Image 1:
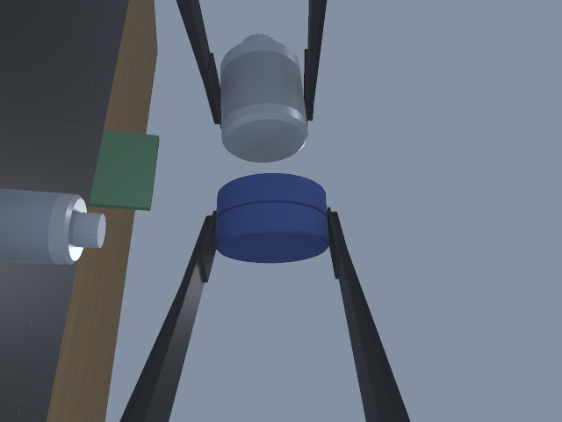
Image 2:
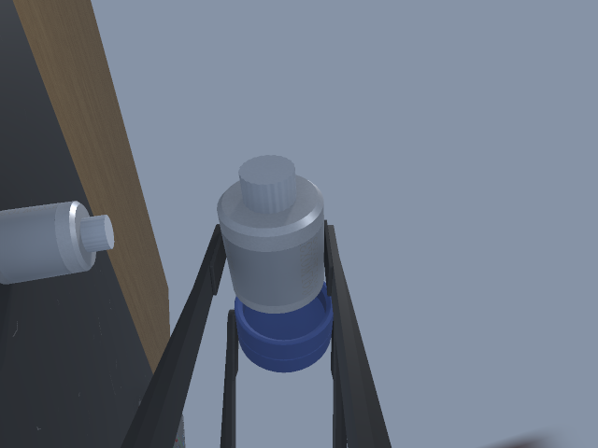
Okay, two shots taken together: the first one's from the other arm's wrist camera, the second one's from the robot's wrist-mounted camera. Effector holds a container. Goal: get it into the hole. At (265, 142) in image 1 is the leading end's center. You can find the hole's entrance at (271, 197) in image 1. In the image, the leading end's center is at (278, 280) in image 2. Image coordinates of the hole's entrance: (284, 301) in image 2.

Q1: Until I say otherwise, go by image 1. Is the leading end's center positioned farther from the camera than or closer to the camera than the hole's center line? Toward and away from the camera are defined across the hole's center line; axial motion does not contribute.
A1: closer

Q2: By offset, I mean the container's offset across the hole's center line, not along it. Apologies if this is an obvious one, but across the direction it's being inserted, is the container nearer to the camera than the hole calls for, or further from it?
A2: nearer

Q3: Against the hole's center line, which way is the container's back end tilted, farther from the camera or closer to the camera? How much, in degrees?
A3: farther, 1 degree

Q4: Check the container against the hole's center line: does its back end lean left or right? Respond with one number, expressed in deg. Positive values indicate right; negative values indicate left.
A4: -3
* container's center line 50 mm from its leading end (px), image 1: (259, 57)
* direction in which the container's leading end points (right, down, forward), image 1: [0.08, 0.92, -0.39]
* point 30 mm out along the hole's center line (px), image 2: (283, 256)
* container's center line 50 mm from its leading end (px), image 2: (268, 182)
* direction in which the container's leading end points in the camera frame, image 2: [0.04, 0.77, 0.63]
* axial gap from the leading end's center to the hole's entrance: 23.4 mm
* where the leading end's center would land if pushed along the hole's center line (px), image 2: (279, 314)
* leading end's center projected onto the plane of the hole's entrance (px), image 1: (266, 190)

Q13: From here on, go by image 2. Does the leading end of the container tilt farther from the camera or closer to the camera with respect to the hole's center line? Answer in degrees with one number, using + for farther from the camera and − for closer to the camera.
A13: -1
